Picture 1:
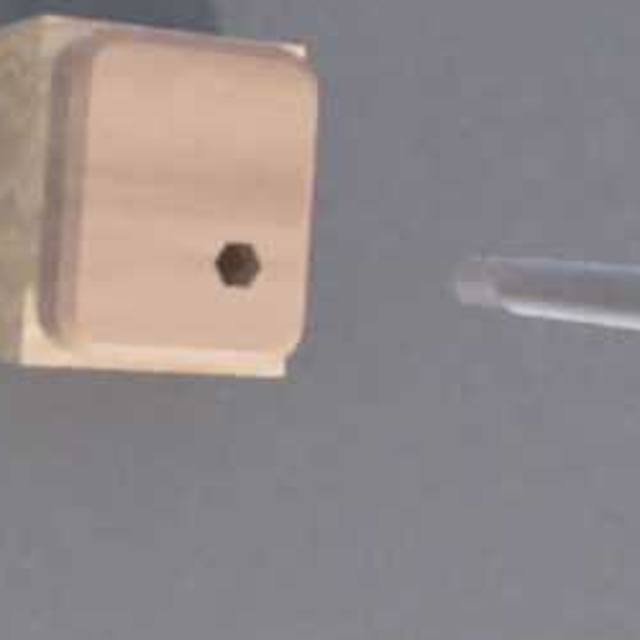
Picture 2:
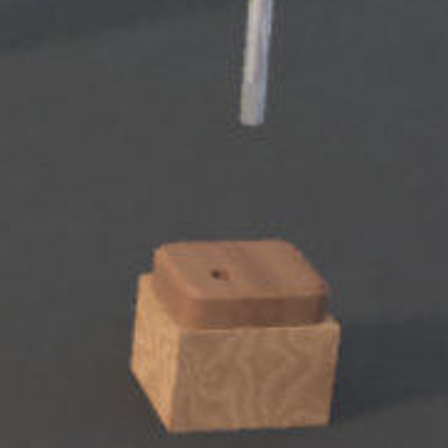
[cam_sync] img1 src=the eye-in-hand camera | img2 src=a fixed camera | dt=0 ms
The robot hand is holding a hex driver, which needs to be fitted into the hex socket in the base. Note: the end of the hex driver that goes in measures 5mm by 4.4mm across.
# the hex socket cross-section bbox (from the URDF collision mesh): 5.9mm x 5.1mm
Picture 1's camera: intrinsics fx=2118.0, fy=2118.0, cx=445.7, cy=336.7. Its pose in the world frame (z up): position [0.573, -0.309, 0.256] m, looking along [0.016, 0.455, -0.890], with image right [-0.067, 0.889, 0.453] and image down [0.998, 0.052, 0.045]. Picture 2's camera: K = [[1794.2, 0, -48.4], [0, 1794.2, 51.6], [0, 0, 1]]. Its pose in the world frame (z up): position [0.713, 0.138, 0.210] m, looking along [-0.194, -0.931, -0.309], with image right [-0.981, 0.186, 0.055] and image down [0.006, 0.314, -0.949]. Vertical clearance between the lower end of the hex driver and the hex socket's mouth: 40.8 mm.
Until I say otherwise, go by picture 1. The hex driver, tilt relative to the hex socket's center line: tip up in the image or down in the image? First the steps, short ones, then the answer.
Tip at (472, 280)
20 mm back along its center line: (574, 291)
If it were straight, that would be at (577, 285)
The difference has a component of 6.1 px down in the image
At about 11.37 px/mm, that's 6.1 / 11.37 = 0.5 mm
Its rear end leans asin(0.5 / 20) = 1° that way, so its tip points up in the image
Answer: Up
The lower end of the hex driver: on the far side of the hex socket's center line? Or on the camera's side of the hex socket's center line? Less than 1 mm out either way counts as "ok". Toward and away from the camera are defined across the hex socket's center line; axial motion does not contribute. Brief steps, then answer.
Picture 1: tip at (472, 280), hex socket at (238, 264)
Picture 2: tip at (251, 122), hex socket at (222, 274)
Let g be the gap along the axis, d the offset away from picture 1's camera, and s the offset downward in picture 1
s ≈ 0.6 mm
In picture 1 it looks 22.5 mm out along the axis: 0.36 g + 0.93 d = 22.5
In picture 2 it looks 34.0 mm out along the axis: 0.91 g - 0.38 d - 0.16 s = 34.0
Solving: g = 41.0 mm, d = 8.3 mm
Answer: Far side
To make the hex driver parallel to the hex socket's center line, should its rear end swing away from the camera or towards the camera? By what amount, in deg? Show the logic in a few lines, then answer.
If it were straight, the hex driver would be seen about 28° from end-on
It's seen about 27° from end-on
Its rear end leans 28 - 27 = 1° towards the camera, so its tip points away from the camera
Answer: Away, 1°
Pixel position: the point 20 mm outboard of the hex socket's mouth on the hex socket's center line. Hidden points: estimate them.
(308, 267)
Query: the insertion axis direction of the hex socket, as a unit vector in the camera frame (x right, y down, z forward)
[-0.45, -0.05, 0.89]
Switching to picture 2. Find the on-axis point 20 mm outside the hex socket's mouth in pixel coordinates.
(230, 195)
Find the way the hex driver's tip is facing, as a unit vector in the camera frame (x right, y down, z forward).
[-0.03, 0.95, 0.30]
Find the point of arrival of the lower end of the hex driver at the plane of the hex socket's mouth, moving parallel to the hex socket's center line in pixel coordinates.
(232, 290)
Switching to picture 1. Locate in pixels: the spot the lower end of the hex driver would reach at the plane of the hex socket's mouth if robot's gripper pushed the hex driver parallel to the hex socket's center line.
(305, 272)
